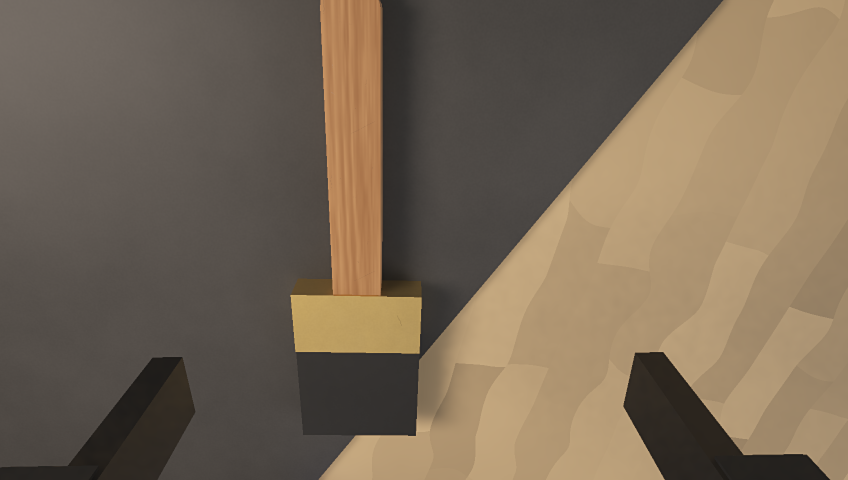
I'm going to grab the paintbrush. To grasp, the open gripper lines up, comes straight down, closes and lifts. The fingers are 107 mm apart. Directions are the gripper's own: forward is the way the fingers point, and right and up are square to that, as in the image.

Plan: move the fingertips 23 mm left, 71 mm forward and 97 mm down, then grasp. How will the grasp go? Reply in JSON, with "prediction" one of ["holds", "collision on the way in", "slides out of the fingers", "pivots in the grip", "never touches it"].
{"prediction": "never touches it"}

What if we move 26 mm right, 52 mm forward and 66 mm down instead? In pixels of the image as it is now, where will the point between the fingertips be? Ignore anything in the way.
[475, 423]

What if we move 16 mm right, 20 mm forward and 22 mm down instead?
[466, 392]

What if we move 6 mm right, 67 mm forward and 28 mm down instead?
[427, 323]

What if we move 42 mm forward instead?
[411, 293]

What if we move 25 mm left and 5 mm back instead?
[303, 397]

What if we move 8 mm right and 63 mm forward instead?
[433, 265]

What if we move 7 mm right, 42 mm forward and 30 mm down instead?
[432, 368]

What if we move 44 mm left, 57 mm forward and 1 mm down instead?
[286, 277]
